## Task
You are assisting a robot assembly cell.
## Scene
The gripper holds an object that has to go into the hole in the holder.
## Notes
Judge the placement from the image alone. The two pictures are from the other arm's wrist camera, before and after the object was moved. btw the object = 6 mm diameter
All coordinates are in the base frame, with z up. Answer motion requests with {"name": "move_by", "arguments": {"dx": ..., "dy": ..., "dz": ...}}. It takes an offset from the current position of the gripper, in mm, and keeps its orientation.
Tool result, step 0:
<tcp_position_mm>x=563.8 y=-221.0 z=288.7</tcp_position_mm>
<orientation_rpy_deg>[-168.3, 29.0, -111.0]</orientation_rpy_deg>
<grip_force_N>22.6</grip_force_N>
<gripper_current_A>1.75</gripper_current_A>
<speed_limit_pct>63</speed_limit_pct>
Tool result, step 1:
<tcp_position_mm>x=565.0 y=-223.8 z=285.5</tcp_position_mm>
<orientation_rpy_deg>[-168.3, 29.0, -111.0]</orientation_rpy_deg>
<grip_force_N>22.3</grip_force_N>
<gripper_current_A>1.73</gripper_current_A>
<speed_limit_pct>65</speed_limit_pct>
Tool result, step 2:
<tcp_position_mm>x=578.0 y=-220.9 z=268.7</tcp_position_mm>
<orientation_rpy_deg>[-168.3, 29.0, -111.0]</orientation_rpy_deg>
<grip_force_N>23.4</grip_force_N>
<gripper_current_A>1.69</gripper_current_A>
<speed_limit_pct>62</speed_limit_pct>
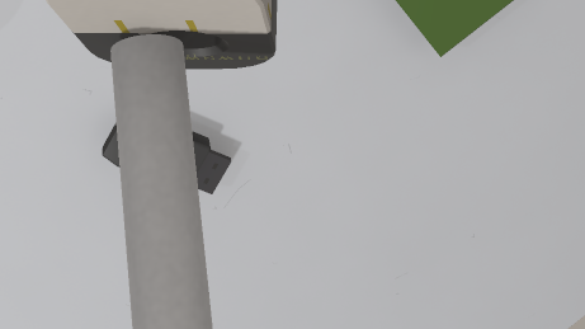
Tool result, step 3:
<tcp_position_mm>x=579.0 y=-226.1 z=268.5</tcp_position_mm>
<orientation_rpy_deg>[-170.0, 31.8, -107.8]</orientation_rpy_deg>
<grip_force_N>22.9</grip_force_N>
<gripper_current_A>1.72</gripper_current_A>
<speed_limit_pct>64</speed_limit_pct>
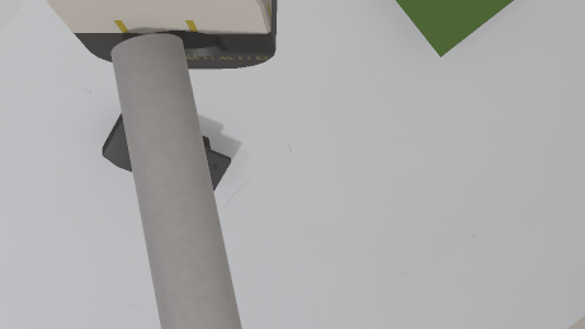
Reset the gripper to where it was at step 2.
{"name": "move_by", "arguments": {"dx": -1.0, "dy": 5.2, "dz": 0.2}}
